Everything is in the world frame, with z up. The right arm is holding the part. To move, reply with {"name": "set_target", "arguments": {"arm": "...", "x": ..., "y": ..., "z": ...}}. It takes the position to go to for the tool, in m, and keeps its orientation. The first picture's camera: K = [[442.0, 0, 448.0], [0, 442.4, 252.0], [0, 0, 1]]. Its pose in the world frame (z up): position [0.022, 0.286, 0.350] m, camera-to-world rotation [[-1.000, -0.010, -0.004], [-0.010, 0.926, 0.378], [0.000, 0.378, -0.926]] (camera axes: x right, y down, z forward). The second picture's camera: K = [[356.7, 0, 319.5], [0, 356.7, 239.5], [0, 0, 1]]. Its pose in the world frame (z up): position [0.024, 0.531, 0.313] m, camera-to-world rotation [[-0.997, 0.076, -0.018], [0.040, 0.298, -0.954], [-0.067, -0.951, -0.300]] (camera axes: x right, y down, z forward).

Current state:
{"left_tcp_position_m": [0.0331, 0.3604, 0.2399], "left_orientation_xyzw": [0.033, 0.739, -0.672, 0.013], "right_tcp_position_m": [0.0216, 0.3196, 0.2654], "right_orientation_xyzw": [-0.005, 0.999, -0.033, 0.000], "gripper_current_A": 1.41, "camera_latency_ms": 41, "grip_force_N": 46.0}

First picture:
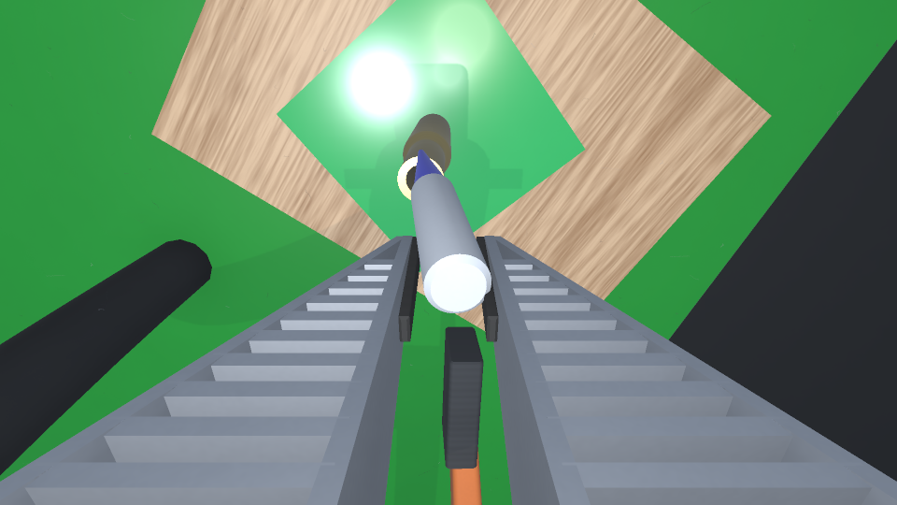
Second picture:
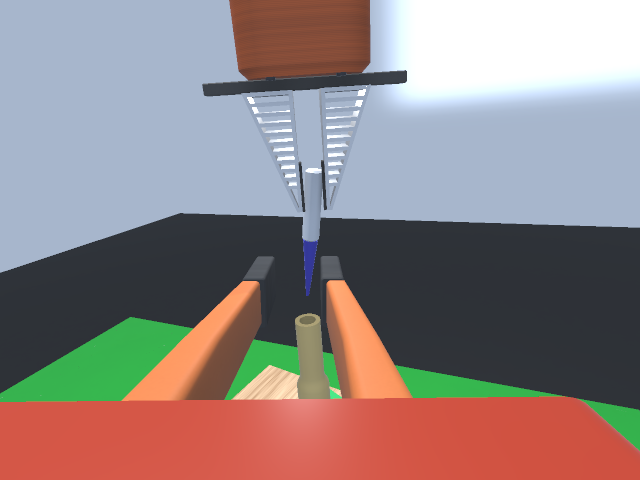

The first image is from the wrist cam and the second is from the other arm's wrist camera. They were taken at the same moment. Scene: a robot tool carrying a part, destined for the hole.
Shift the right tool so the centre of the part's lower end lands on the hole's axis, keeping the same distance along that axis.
{"name": "set_target", "arguments": {"arm": "right", "x": 0.0226, "y": 0.3314, "z": 0.2654}}
